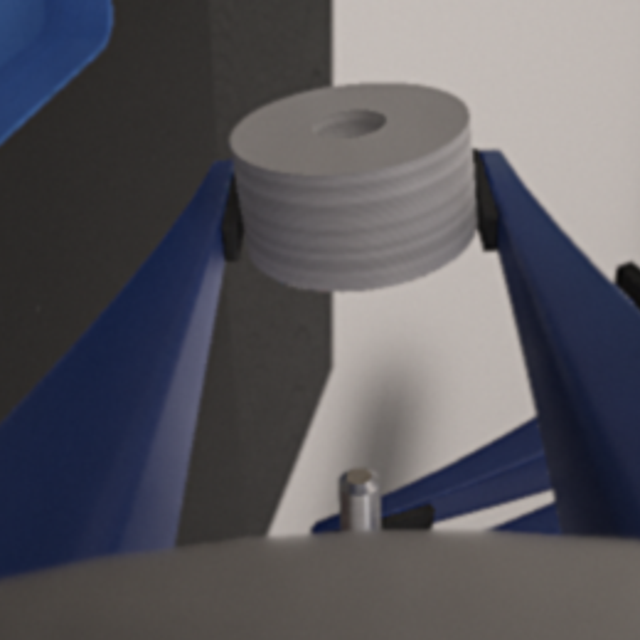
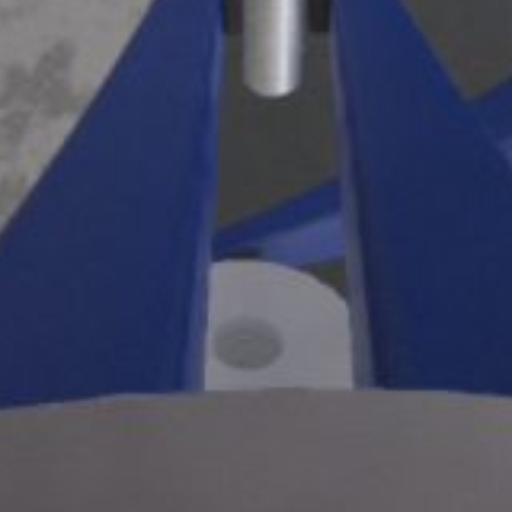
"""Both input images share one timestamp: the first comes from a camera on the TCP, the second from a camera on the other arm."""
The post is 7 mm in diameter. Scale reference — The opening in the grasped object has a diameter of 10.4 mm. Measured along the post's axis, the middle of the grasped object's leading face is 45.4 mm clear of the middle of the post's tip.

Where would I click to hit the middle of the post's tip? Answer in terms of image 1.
x=359, y=476

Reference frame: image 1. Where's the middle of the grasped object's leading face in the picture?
x=362, y=232

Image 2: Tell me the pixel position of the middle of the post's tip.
x=272, y=86

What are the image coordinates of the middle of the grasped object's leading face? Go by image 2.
x=247, y=342

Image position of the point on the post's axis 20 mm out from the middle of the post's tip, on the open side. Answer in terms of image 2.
x=270, y=204

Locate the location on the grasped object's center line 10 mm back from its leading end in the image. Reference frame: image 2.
x=242, y=382

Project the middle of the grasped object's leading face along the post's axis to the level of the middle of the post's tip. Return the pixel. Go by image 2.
x=248, y=100

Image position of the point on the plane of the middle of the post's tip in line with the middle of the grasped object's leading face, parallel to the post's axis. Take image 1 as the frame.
x=367, y=460

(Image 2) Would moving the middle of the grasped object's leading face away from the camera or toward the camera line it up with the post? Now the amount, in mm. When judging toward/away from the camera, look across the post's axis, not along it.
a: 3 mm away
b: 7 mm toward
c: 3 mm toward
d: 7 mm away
a

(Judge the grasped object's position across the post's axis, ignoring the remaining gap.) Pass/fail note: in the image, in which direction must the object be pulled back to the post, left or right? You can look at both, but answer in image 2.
Right

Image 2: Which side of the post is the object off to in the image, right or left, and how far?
Left, 3 mm

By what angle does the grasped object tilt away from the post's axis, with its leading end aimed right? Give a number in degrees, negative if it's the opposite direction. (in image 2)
+3

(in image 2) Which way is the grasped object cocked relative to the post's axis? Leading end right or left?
right

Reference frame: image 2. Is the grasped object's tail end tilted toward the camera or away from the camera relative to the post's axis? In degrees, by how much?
away, 3°
